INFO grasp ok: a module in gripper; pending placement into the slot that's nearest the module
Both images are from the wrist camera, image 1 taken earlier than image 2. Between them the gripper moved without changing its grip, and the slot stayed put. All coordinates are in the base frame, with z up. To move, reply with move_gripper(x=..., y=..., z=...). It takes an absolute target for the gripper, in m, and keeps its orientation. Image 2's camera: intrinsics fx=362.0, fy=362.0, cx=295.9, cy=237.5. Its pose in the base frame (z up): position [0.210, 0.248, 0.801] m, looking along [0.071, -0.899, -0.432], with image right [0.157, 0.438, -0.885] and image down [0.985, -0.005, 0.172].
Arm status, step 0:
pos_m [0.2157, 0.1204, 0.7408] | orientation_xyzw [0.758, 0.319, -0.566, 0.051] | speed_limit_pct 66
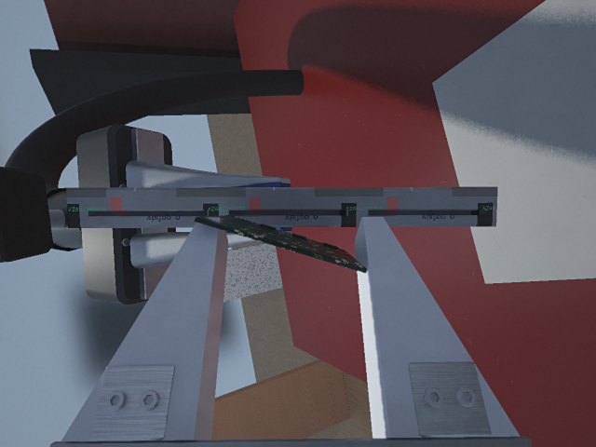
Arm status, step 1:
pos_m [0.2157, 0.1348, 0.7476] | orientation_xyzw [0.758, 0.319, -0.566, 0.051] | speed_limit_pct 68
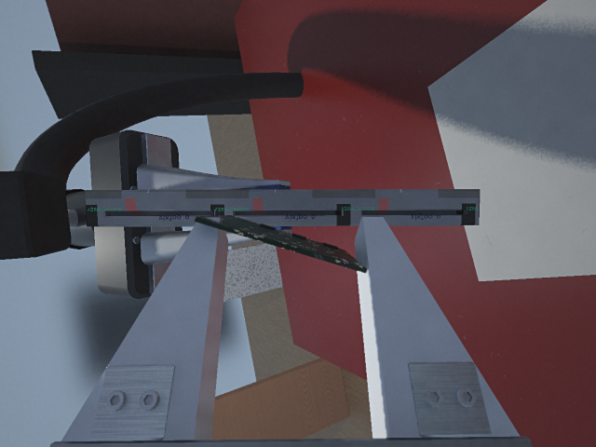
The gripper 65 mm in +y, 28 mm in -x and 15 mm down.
move_gripper(x=0.1877, y=0.1998, z=0.7326)

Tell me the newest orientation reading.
[0.758, 0.319, -0.566, 0.051]

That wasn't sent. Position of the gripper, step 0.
[0.2157, 0.1204, 0.7408]
